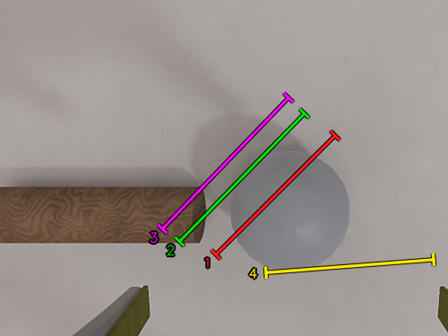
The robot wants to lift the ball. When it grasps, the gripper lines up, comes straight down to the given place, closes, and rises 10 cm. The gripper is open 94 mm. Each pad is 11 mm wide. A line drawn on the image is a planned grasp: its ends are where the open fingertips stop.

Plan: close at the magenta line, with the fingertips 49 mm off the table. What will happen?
The fingers miss it, and close on air.
